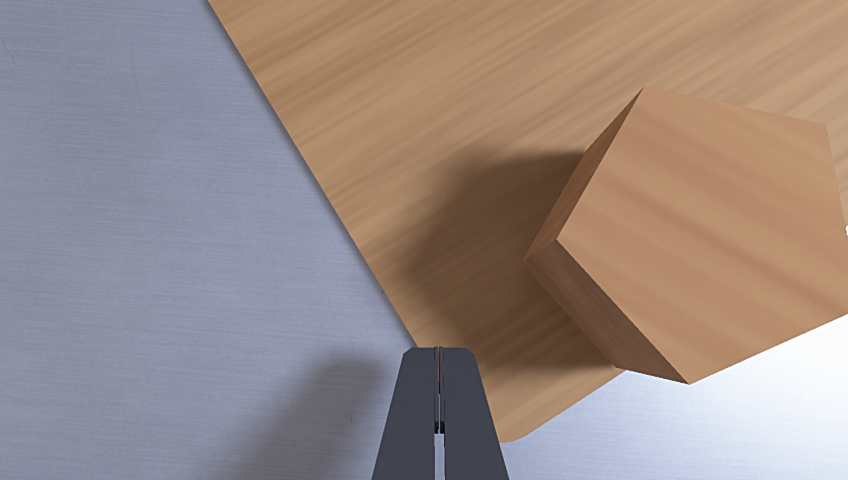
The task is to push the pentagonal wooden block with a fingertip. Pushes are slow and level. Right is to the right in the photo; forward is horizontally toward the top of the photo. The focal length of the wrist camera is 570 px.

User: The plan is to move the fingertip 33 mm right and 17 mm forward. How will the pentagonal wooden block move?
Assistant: It slides along with almost no turn.
